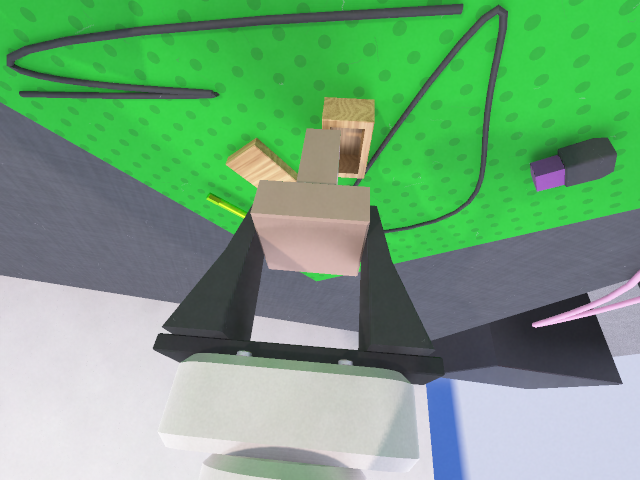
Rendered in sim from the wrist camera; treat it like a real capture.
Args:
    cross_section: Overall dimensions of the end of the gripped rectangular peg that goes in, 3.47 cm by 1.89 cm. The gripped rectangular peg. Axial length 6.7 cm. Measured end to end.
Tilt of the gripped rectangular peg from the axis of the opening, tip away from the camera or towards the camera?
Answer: away

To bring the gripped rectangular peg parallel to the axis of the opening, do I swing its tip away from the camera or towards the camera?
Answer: towards

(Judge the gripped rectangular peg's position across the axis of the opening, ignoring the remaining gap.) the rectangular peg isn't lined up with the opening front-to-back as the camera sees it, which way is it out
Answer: forward, toward the camera

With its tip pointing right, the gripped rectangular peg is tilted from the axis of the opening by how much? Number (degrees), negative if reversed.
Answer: +1

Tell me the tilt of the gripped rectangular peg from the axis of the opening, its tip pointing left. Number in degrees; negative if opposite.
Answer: -1

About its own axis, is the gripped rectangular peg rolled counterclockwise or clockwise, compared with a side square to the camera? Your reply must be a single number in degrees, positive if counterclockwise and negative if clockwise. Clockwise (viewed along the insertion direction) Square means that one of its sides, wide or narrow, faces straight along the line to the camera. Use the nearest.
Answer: +6

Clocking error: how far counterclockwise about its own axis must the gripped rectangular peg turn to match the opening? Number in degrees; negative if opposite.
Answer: -1
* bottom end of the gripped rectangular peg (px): [323, 154]
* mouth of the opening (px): [345, 152]
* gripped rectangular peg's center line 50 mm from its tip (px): [314, 222]
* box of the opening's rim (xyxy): [328, 127, 365, 174]
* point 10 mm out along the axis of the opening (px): [344, 164]
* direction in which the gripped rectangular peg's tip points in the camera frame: [0.10, -0.84, 0.54]
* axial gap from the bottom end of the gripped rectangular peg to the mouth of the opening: 4 mm
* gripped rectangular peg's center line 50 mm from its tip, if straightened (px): [315, 224]
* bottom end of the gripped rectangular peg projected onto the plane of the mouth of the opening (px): [324, 149]
